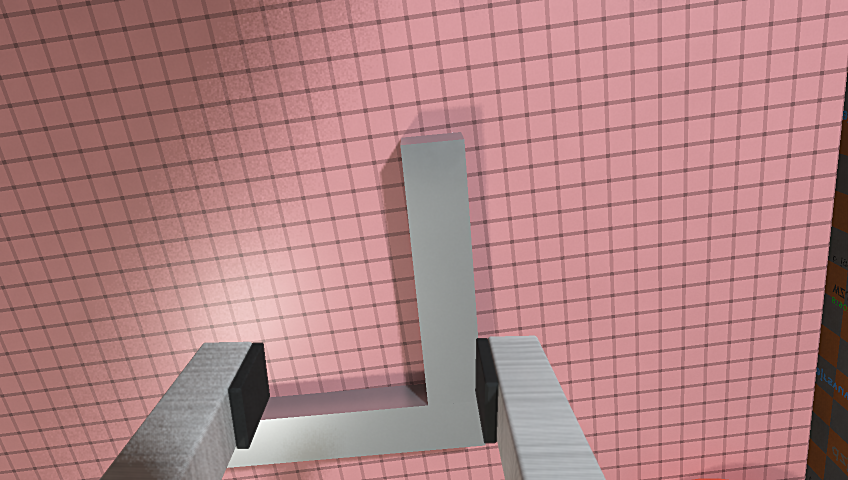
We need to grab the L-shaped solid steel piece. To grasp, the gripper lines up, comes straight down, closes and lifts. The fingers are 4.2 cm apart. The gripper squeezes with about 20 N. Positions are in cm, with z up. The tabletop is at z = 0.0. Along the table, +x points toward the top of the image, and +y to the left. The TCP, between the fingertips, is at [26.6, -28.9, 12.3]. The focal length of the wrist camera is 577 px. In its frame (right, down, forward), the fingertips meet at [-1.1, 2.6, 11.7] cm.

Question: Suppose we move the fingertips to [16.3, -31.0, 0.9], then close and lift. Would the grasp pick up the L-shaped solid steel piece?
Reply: No
